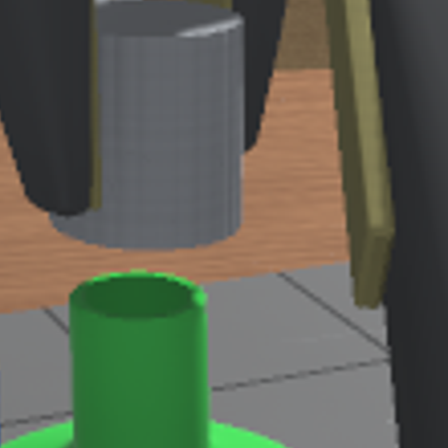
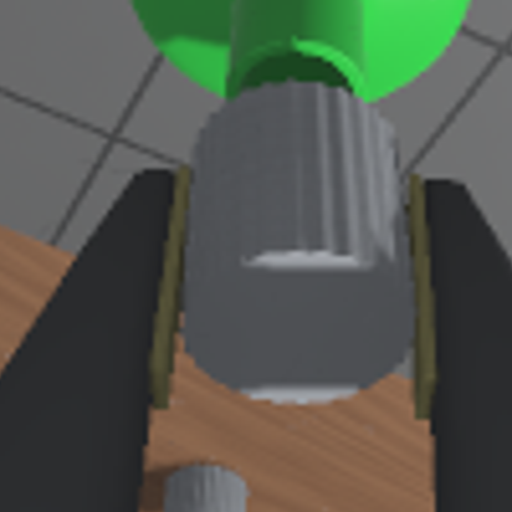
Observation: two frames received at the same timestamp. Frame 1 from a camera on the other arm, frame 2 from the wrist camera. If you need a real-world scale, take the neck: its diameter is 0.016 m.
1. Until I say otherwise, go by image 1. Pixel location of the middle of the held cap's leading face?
[144, 220]

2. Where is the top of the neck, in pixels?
[137, 294]

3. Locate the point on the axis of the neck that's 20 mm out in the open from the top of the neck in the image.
[131, 127]

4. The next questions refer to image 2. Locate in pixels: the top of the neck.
[295, 99]

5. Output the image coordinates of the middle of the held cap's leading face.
[295, 161]

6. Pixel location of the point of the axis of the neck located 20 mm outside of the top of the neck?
[291, 223]

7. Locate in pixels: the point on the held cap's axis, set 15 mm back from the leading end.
[297, 263]

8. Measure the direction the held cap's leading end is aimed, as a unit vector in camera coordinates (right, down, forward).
[0.04, -0.63, 0.78]

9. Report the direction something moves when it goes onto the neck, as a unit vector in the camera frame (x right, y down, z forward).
[0.08, -0.62, 0.78]

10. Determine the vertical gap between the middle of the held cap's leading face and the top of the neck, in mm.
9.1

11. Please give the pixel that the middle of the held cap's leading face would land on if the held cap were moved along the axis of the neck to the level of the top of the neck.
[297, 108]

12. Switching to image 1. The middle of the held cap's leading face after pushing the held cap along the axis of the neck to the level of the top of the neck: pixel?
[146, 296]

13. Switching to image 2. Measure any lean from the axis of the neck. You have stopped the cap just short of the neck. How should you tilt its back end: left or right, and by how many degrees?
Left, 2°

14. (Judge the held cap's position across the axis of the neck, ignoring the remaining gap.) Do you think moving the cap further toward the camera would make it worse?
No
